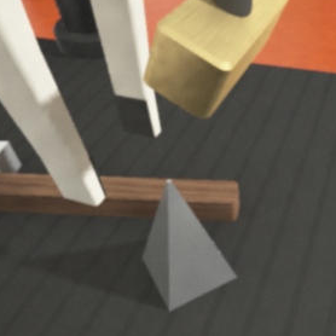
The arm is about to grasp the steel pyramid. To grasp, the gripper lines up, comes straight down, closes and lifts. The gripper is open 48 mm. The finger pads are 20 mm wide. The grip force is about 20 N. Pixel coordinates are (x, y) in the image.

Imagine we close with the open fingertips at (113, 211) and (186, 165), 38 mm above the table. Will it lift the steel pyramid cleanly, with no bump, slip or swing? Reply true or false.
false
